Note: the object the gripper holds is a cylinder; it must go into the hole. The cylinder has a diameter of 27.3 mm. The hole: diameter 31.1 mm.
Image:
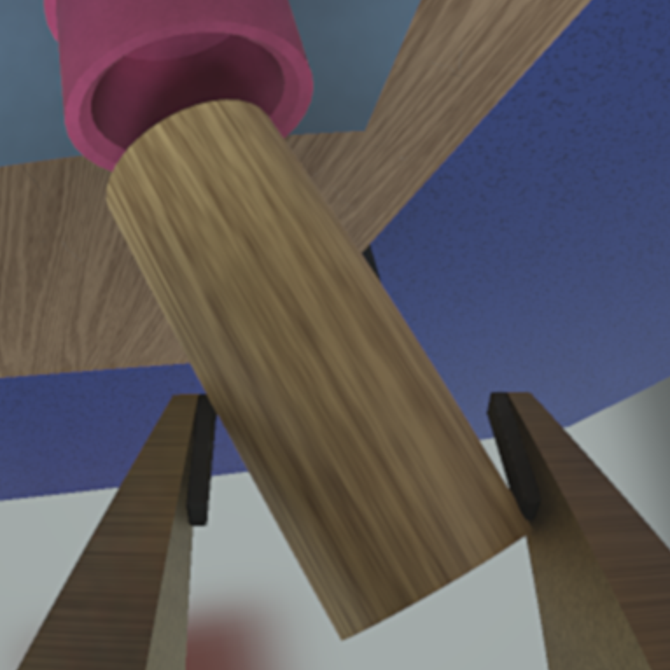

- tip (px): (191, 168)
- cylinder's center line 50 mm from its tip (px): (364, 458)
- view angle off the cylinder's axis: 56 deg
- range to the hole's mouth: 12.6 cm
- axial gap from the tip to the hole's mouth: 12 mm
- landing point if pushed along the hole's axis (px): (180, 107)
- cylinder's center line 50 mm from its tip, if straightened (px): (257, 499)

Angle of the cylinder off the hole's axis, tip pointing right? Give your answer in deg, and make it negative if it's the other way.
-17

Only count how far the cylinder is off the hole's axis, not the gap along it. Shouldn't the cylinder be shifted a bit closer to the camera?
No

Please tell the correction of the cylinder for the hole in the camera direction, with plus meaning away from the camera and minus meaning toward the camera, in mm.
+1 mm

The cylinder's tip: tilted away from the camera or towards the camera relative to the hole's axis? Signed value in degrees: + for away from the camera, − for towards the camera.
1
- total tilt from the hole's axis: 17 deg
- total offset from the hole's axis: 2 mm
